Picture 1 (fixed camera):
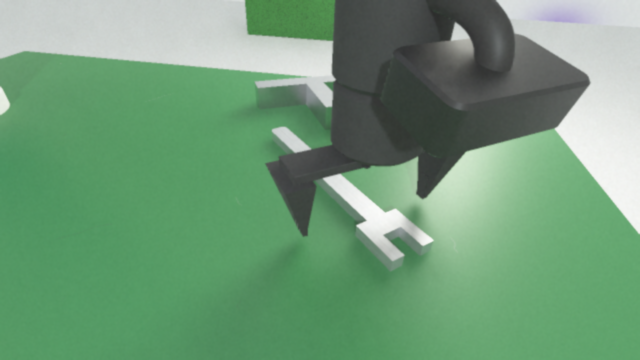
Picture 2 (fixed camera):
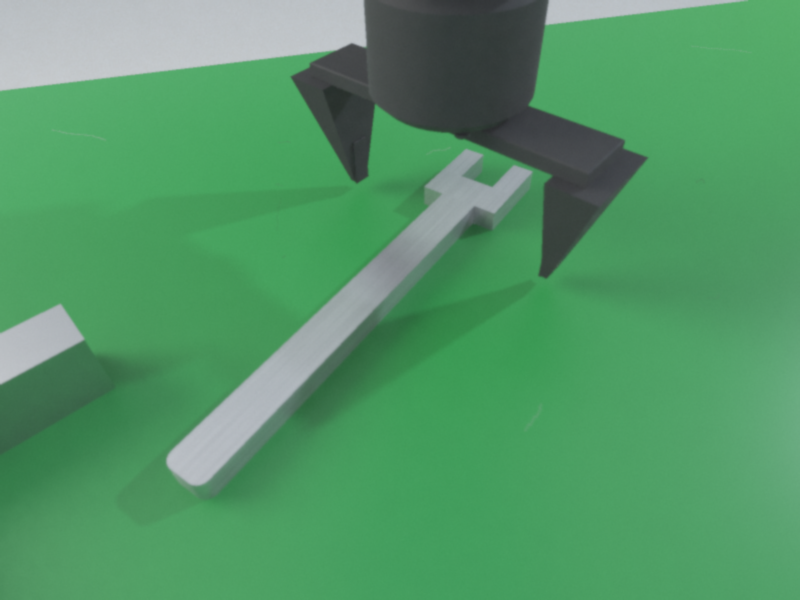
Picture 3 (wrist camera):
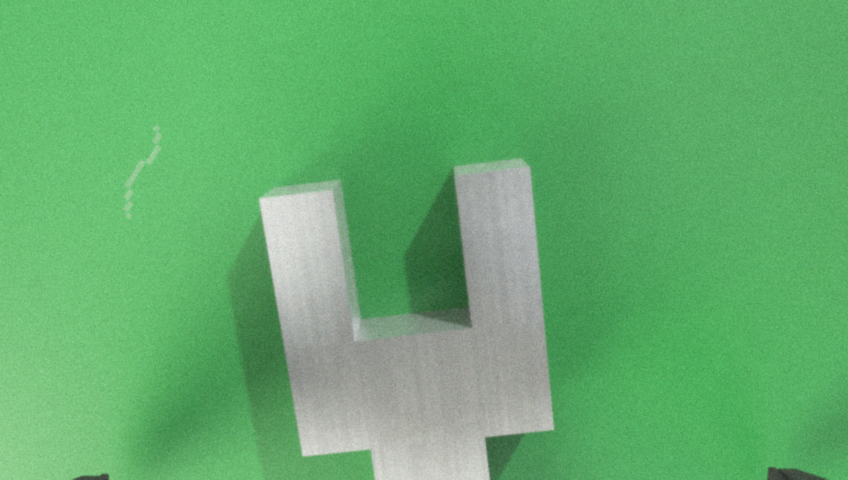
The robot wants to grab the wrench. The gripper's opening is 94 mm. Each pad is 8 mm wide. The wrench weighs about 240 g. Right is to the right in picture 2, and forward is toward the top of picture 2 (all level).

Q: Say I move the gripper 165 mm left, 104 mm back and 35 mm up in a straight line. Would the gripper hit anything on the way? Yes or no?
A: No
